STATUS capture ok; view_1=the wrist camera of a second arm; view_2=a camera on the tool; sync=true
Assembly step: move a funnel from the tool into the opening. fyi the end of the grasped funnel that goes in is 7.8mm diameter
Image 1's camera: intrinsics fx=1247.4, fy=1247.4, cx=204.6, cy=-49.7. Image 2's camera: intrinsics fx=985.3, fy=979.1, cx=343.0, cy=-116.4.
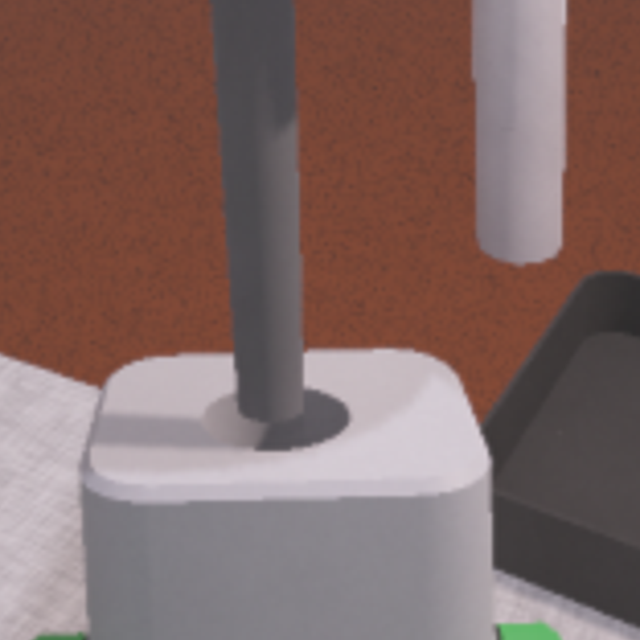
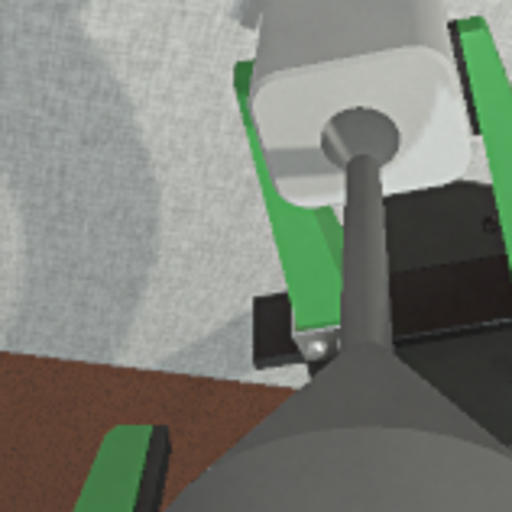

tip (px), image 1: [270, 407]
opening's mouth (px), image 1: [275, 416]
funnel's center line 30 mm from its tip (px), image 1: [256, 87]
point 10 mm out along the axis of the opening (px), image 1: [271, 314]
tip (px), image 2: [363, 168]
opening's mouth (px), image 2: [360, 140]
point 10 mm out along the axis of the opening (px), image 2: [360, 176]
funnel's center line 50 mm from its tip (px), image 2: [366, 413]
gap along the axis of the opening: 3 mm
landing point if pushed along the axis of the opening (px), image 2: [363, 159]
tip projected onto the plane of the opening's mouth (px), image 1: [272, 436]
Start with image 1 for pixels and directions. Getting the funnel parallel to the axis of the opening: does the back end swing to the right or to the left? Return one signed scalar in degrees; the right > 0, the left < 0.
0
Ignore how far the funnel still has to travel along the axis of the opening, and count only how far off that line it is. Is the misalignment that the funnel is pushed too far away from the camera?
No
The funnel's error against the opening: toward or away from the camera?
Toward
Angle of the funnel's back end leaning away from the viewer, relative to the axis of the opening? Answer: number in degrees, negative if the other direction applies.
0
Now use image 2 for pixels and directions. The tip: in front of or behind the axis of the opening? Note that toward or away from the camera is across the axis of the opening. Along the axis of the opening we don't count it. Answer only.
behind
